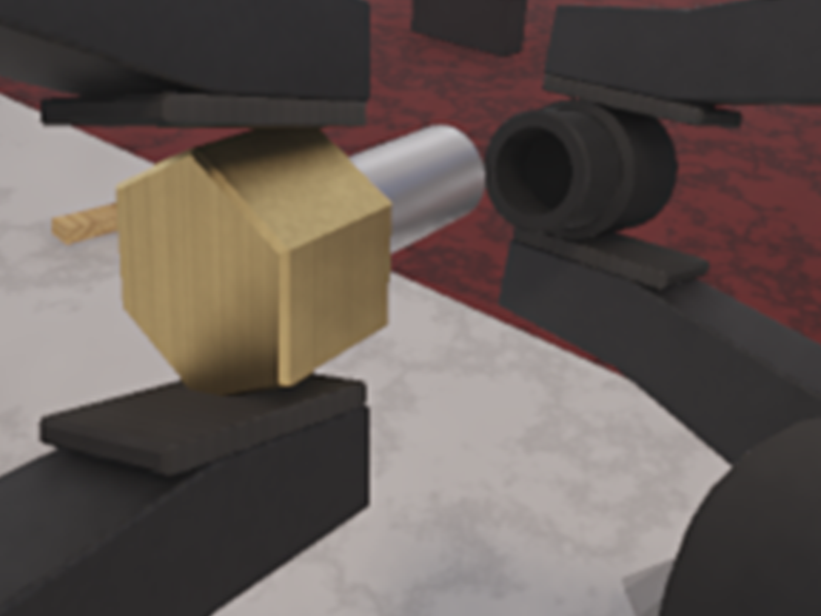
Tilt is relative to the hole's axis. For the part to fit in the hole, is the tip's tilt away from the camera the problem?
No
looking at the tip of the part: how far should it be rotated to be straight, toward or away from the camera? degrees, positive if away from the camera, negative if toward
+3.6°
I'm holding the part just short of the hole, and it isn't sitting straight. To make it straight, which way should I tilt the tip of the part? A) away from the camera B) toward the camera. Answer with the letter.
A
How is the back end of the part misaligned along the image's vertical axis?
Tilted down
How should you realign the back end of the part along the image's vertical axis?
Tilt it up
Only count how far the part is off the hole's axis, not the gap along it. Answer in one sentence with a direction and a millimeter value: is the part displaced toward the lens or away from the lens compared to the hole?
It is displaced 3.4 mm away from the lens.
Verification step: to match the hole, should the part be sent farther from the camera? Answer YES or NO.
NO
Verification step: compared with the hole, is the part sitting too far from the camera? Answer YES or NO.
YES
